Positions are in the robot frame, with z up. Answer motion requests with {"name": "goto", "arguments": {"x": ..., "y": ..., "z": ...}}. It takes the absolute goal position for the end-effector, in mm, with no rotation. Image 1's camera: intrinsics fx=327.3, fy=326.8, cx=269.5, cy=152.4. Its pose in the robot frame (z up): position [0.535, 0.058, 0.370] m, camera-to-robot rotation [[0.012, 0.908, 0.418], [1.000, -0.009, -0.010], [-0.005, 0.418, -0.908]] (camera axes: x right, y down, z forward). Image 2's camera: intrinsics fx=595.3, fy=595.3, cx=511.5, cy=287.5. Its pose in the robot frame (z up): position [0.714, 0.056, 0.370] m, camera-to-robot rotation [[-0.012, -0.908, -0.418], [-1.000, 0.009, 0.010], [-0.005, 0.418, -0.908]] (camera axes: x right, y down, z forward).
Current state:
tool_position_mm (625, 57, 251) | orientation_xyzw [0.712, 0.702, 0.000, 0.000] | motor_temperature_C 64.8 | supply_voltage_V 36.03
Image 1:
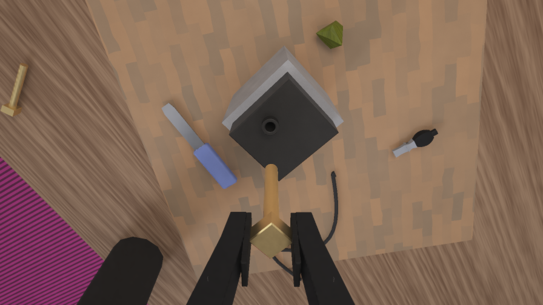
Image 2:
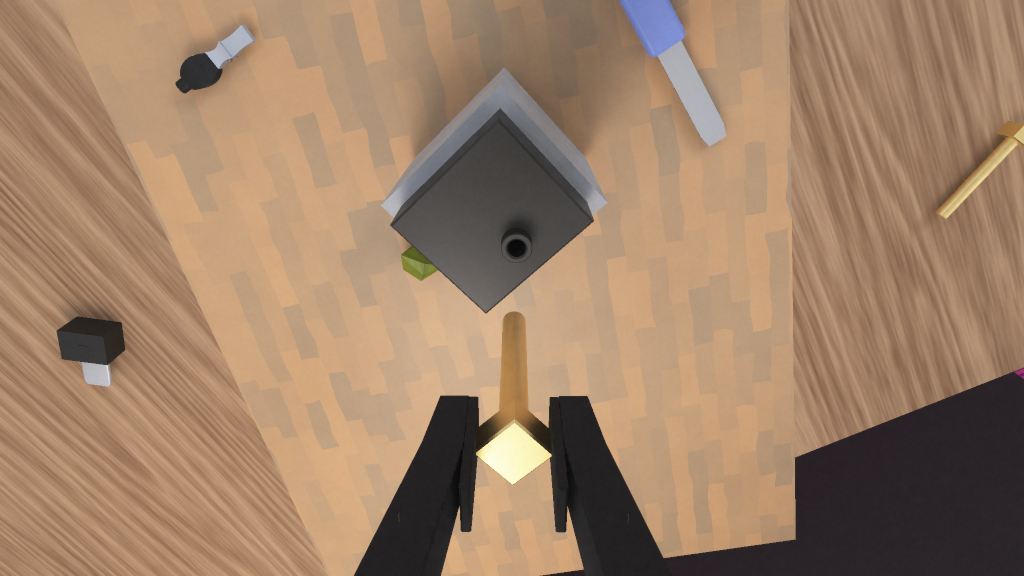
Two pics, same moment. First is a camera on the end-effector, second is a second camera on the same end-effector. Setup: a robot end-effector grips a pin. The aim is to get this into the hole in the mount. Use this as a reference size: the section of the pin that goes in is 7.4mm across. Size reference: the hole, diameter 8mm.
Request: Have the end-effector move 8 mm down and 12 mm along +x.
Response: {"name": "goto", "arguments": {"x": 637, "y": 57, "z": 243}}
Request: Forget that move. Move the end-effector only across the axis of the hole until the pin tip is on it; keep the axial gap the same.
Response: {"name": "goto", "arguments": {"x": 624, "y": 56, "z": 251}}
